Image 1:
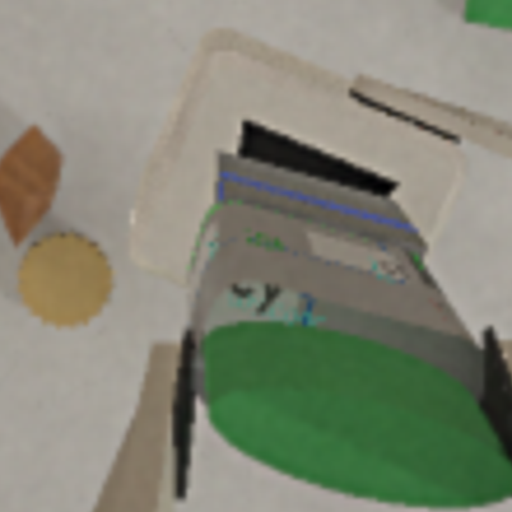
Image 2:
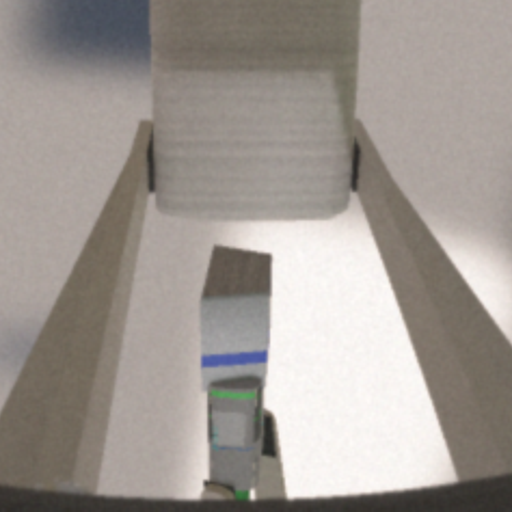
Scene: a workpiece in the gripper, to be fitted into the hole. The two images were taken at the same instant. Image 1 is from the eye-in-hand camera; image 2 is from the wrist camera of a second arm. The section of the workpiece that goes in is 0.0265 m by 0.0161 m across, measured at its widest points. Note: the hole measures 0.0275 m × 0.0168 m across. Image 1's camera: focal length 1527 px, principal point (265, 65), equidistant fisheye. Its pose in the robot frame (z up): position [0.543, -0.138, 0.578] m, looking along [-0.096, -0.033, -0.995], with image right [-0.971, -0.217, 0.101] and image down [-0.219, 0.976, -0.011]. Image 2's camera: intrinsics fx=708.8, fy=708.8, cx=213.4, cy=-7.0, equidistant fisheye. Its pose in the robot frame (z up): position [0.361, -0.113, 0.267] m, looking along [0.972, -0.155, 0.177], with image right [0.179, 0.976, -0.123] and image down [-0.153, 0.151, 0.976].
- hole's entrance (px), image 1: (301, 198)
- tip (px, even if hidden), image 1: (290, 227)
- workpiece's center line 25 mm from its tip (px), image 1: (305, 270)
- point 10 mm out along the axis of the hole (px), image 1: (306, 210)
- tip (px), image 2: (239, 270)
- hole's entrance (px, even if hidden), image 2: (239, 175)
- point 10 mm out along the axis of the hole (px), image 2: (239, 213)
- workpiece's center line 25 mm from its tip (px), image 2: (238, 347)
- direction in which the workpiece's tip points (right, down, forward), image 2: [-0.01, -0.99, -0.17]
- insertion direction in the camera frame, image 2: [0.00, -0.98, -0.18]
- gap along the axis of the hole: 28.4 mm
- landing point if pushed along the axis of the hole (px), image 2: (240, 168)
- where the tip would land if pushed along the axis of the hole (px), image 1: (279, 191)

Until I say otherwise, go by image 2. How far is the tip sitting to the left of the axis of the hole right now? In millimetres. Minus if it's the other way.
-0.2

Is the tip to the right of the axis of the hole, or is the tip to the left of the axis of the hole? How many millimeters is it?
0.2 mm right

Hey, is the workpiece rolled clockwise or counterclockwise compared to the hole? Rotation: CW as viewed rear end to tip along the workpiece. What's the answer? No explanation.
counterclockwise

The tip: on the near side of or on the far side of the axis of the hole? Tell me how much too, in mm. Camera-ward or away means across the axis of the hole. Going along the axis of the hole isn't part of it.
3.8 mm to the far side

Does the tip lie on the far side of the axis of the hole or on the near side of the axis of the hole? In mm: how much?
3.8 mm to the far side

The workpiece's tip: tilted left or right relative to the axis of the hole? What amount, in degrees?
1 degree left

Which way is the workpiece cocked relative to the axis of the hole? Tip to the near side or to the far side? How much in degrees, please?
1 degree to the far side

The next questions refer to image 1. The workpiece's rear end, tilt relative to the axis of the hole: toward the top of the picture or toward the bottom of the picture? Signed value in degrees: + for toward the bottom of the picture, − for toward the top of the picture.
1
